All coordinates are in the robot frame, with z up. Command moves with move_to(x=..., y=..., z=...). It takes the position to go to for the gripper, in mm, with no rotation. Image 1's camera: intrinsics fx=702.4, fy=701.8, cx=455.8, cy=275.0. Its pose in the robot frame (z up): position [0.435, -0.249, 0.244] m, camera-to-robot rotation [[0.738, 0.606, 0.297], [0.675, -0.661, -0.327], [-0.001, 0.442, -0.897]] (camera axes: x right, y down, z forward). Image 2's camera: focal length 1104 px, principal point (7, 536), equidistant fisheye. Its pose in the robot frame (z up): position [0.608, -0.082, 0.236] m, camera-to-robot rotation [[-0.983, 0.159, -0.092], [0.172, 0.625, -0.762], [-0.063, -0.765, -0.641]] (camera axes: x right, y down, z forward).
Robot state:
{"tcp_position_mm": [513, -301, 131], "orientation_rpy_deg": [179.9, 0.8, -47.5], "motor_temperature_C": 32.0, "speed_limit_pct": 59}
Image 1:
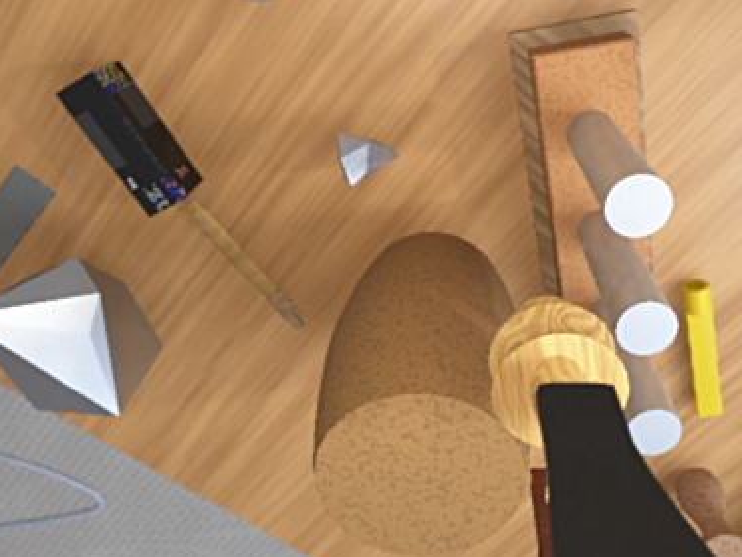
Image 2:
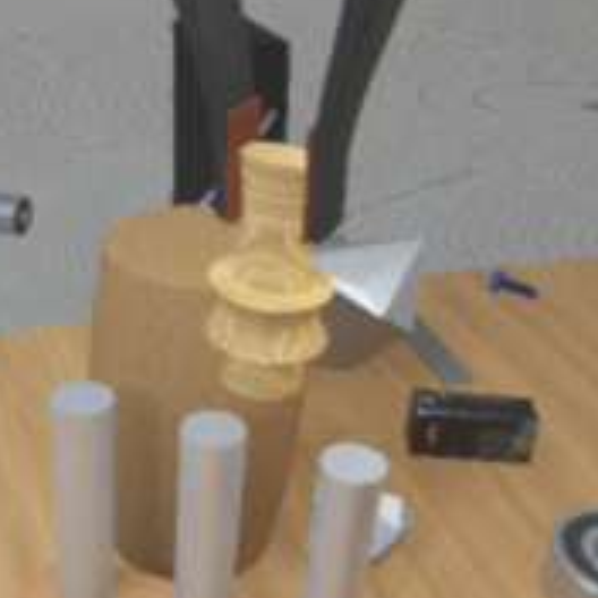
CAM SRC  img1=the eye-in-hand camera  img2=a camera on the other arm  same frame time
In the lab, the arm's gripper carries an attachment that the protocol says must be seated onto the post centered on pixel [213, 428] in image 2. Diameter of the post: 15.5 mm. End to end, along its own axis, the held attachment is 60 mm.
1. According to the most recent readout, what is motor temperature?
32.0 C
